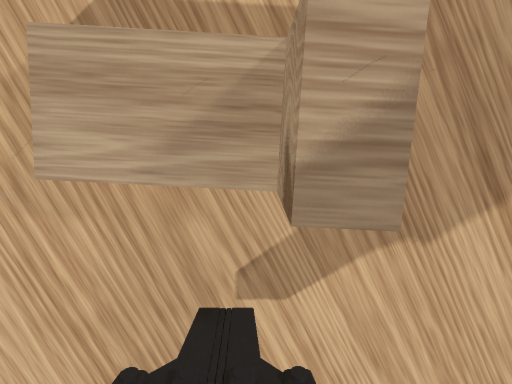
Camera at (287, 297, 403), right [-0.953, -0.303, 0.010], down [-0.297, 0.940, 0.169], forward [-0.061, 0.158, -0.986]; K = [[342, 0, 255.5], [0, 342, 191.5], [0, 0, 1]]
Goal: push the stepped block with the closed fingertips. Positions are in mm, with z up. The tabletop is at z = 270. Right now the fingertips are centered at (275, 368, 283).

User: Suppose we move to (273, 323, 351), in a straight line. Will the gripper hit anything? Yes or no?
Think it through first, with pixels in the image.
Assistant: Path of the gripper's tip: (226, 322) to (285, 311)
Height above the table: 13 mm to 81 mm
Nothing is in the way.
Answer: No

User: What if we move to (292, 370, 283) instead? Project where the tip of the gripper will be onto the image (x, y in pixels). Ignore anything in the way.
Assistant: (182, 315)

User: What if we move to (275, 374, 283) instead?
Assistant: (221, 336)
